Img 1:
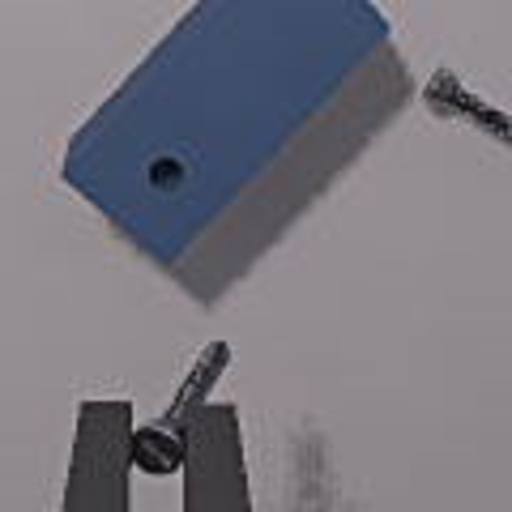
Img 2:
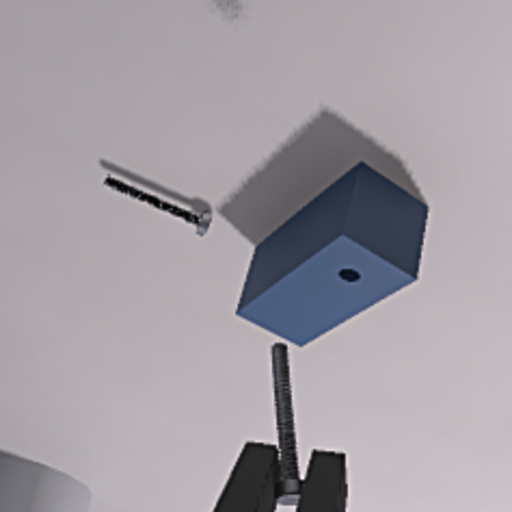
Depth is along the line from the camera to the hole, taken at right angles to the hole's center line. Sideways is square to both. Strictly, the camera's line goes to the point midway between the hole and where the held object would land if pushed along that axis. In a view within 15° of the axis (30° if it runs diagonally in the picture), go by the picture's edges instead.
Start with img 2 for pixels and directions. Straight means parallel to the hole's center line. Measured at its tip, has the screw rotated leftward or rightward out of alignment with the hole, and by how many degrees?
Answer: Leftward, 15.2°
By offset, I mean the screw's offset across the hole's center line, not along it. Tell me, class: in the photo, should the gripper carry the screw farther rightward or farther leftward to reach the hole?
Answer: It should carry it farther rightward.
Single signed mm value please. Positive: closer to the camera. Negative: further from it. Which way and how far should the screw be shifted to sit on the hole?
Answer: -12.1
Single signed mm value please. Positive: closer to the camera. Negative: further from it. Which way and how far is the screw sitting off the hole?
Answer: 12.1
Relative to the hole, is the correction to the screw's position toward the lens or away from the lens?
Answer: Away from the lens
